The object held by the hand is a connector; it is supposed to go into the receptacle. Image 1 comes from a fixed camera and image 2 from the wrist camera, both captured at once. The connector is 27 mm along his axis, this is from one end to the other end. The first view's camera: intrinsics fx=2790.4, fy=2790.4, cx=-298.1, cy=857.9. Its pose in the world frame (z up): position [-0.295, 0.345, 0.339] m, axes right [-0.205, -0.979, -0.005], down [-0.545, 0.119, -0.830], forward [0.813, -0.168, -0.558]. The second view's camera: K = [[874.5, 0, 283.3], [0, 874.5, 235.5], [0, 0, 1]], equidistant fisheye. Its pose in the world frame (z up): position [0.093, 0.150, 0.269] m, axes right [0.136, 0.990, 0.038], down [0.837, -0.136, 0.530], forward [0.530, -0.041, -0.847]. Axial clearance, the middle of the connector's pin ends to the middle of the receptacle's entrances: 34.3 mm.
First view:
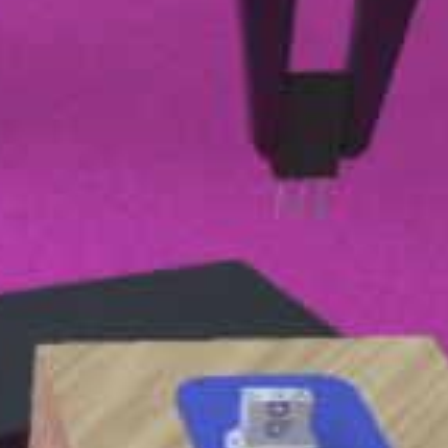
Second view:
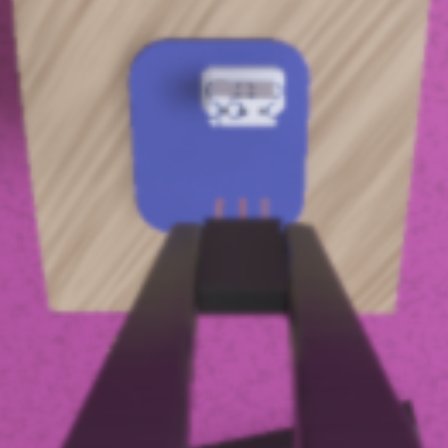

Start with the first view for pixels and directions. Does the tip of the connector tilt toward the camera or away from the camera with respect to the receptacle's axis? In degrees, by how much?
0 degrees

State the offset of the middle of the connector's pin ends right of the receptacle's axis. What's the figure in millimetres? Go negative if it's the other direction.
0.0
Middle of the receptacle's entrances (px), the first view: (277, 394)
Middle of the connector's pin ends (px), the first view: (298, 221)
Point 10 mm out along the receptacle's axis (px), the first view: (283, 345)
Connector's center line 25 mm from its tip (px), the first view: (313, 86)
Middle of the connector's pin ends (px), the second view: (242, 200)
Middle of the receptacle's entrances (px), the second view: (243, 111)
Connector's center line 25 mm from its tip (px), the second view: (242, 294)
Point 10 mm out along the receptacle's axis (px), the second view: (242, 133)
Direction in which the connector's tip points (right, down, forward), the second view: [-0.04, -0.53, 0.85]
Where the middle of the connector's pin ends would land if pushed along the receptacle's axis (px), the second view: (243, 111)
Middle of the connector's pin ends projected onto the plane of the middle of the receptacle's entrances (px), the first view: (277, 394)

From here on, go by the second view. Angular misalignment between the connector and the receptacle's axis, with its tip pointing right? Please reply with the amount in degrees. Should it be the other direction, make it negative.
0
